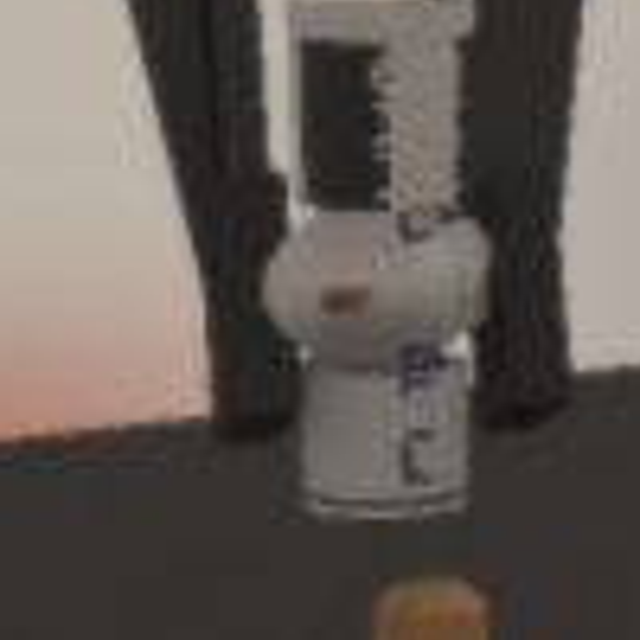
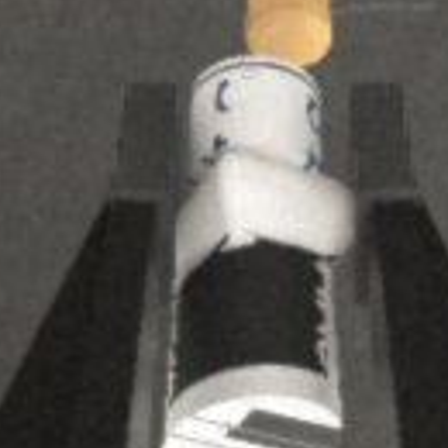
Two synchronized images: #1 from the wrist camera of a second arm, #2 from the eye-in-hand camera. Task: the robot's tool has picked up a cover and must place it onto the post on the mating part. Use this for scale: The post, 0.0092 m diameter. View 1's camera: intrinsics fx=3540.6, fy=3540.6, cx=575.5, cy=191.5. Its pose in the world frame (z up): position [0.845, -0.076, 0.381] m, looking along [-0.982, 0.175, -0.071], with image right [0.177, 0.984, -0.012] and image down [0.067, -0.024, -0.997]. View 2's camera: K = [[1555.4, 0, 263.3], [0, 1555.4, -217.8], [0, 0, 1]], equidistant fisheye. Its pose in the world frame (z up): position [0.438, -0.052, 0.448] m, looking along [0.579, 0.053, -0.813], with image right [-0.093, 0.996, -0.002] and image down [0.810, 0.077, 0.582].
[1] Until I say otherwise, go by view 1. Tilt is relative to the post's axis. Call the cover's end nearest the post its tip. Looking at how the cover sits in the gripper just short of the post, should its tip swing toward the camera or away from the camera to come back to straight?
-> Its tip should swing 2° toward the camera.
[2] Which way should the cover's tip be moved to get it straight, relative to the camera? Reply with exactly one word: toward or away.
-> toward
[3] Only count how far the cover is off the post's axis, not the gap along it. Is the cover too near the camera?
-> Yes
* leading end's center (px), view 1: (385, 505)
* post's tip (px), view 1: (428, 585)
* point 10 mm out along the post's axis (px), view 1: (427, 464)
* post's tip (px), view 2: (288, 50)
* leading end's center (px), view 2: (255, 96)
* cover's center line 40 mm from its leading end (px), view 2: (252, 428)
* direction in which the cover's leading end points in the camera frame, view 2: [0.00, -0.61, 0.79]
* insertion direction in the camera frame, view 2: [0.00, -0.58, 0.81]
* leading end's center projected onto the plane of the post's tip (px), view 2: (256, 50)
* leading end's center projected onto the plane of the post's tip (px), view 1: (386, 587)
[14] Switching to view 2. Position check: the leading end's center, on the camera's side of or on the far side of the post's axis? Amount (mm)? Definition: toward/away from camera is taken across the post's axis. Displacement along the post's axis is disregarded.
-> far side, 0.1 mm
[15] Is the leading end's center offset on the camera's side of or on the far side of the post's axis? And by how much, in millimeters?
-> far side, 0.1 mm
